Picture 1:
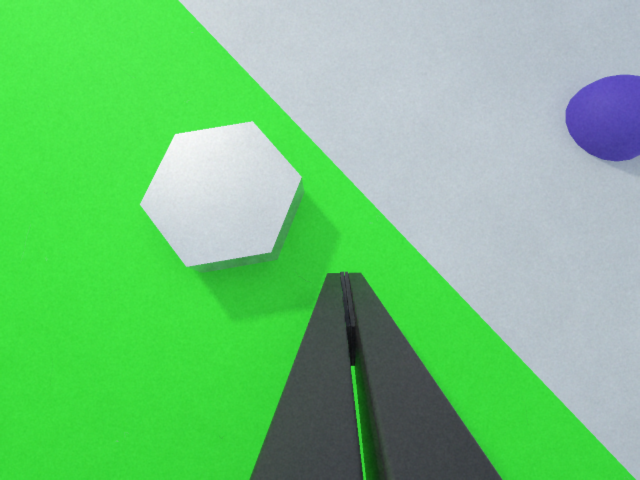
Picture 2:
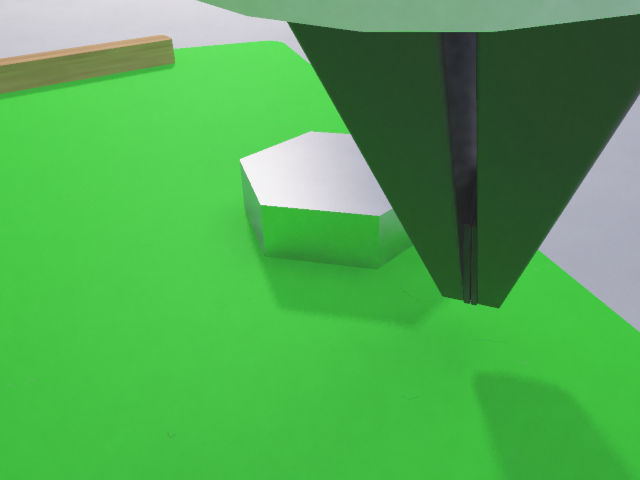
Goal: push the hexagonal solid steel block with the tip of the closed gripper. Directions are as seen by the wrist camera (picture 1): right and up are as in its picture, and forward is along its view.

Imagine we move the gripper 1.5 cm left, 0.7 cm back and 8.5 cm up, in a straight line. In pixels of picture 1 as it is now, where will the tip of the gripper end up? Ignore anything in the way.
(310, 85)

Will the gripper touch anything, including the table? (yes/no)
no
